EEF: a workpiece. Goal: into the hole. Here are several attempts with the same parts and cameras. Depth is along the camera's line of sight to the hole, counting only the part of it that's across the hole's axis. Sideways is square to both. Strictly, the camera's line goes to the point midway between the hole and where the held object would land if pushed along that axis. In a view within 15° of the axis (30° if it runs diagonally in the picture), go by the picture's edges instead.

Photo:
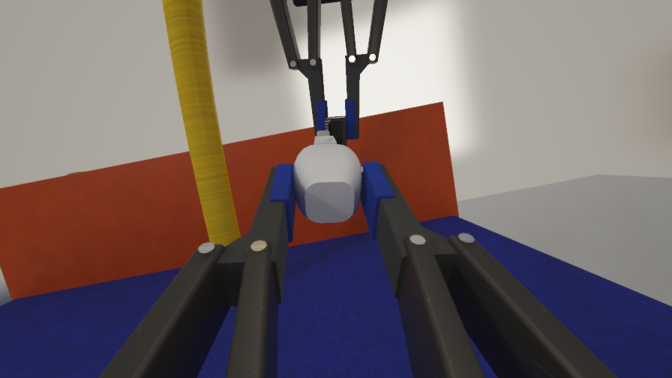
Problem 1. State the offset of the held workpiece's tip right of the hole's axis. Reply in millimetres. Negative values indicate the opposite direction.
-7.2

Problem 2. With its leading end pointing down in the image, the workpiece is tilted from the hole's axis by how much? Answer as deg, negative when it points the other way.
-14

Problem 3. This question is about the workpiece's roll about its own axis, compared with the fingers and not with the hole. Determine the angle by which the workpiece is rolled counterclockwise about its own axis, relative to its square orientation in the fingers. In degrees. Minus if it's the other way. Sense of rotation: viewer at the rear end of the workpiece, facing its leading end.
0

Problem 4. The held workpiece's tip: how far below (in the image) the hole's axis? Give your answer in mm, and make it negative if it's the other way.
2.7

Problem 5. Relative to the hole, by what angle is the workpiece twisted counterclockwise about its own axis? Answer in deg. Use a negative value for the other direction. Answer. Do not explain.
-4

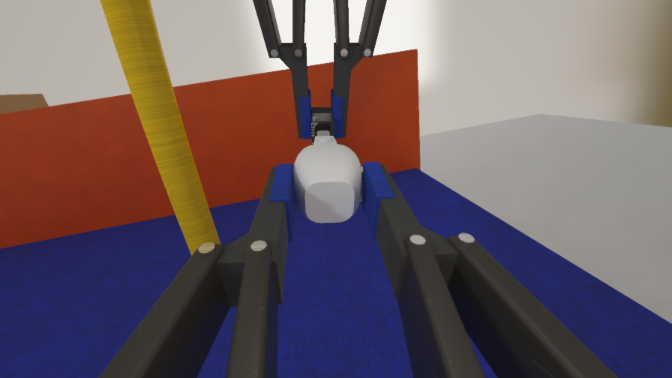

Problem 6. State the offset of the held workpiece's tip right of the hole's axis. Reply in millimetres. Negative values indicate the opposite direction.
0.0

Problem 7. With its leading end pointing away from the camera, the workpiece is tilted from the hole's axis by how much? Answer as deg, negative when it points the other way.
0

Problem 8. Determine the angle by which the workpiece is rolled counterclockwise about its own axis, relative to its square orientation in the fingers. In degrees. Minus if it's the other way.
0

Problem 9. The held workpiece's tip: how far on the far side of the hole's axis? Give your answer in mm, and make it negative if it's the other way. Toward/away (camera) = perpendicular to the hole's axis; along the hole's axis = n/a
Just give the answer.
0.0

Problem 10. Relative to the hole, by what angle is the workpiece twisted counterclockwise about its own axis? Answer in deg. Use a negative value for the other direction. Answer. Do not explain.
0

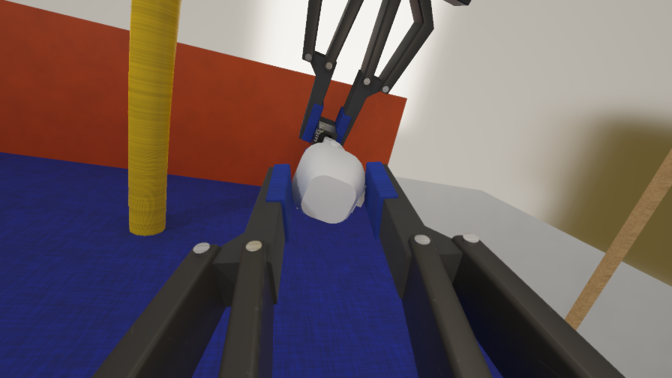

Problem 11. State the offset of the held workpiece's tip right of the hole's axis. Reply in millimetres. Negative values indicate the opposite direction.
2.1

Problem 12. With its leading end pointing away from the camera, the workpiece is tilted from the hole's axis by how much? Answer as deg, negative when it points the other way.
3

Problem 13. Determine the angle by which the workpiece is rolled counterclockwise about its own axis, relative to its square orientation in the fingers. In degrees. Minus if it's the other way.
-24

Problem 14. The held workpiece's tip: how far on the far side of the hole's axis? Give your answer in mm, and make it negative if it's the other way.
-4.9

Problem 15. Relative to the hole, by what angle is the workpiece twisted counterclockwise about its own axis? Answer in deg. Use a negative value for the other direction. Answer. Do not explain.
-3

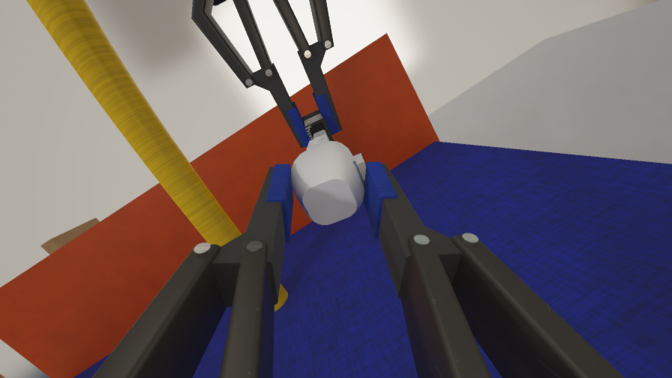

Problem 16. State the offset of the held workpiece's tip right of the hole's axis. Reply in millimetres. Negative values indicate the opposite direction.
0.4

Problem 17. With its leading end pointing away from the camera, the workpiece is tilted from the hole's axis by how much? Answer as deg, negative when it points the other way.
-4

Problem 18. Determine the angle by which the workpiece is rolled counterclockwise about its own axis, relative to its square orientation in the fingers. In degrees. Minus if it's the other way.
23

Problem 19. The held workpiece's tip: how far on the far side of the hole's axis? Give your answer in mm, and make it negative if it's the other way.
-0.3

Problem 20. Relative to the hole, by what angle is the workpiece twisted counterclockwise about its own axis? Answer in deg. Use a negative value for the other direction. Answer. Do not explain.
1

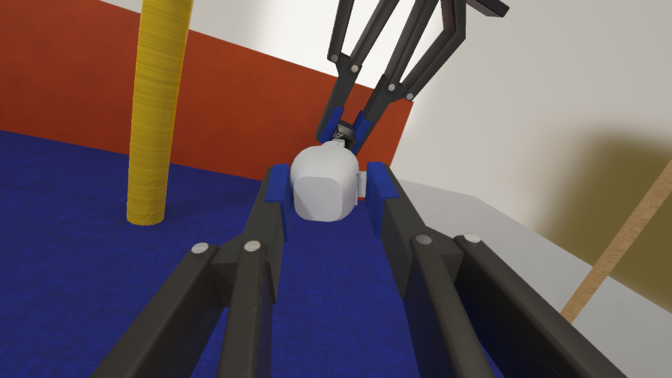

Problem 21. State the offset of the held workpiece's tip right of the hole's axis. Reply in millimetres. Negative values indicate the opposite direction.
-2.1

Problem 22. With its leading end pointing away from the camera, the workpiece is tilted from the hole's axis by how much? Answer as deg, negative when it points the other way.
7

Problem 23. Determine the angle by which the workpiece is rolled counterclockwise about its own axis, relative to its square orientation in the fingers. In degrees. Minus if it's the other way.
-1

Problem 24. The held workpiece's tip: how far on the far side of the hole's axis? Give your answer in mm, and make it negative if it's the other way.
-5.4

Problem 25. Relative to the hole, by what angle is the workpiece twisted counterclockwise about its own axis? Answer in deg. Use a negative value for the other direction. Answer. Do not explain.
25
